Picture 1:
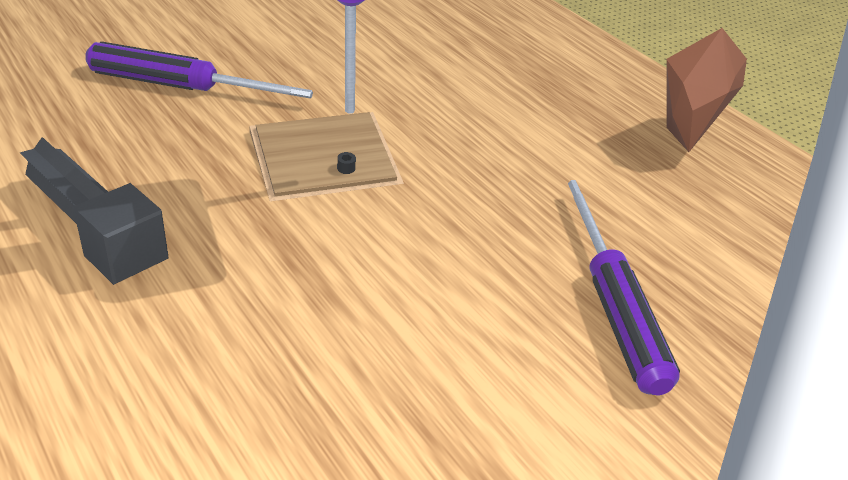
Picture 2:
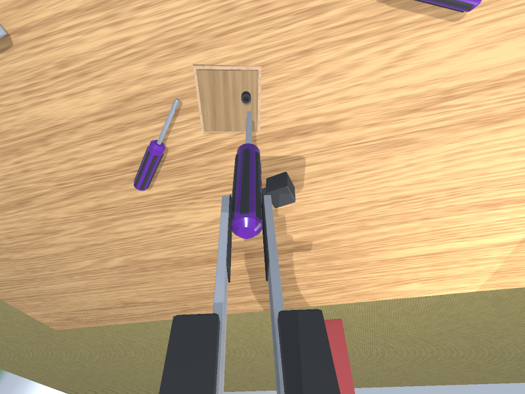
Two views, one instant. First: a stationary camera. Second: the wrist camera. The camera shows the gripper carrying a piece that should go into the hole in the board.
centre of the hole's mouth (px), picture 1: [346, 157]
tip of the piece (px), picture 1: [350, 111]
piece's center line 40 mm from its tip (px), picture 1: [350, 25]
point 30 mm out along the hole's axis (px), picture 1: [348, 100]
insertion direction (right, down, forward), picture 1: [-0.07, 0.73, 0.68]
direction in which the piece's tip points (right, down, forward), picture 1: [-0.05, 0.74, 0.67]
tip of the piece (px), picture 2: [249, 113]
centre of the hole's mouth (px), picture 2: [246, 98]
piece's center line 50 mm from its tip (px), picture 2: [248, 150]
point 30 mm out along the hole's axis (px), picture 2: [246, 115]
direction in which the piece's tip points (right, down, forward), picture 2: [-0.02, -0.69, 0.73]
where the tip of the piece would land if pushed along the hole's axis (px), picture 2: [249, 98]
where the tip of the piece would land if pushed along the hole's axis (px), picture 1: [348, 161]
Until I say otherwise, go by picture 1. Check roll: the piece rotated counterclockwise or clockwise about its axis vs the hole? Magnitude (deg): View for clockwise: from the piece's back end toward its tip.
Hard to tell from this view: somewhere between 25.0° clockwise and 15.0° counterclockwise. I'd look again from closer, or from another side.
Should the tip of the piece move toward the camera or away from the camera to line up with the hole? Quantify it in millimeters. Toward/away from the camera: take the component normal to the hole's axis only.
away, 2.5 mm
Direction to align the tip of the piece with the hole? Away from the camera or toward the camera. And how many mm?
away, 2.5 mm
